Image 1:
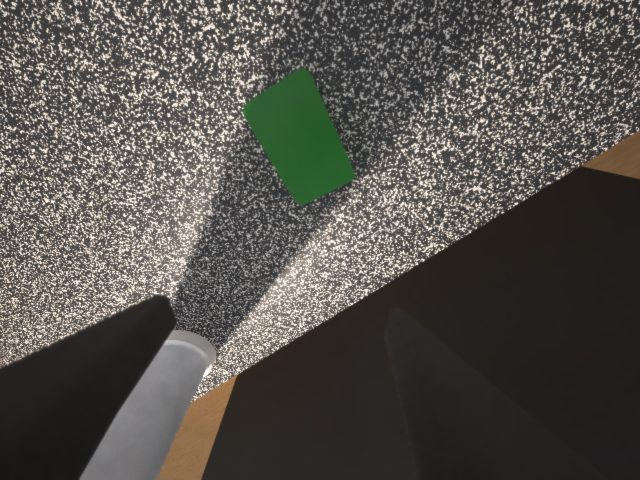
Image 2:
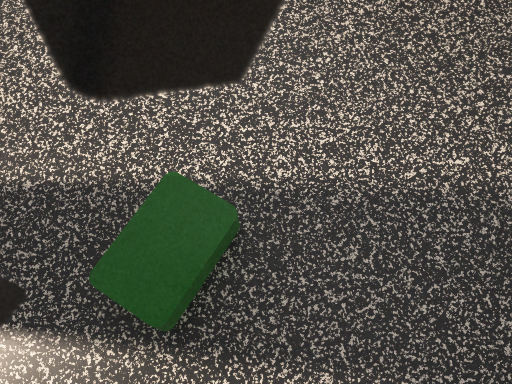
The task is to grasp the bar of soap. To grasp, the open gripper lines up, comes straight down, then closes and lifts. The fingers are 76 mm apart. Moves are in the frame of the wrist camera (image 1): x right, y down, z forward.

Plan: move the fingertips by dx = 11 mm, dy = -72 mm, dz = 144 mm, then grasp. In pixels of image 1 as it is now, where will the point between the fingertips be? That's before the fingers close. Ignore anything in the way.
(316, 192)

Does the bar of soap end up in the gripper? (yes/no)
no
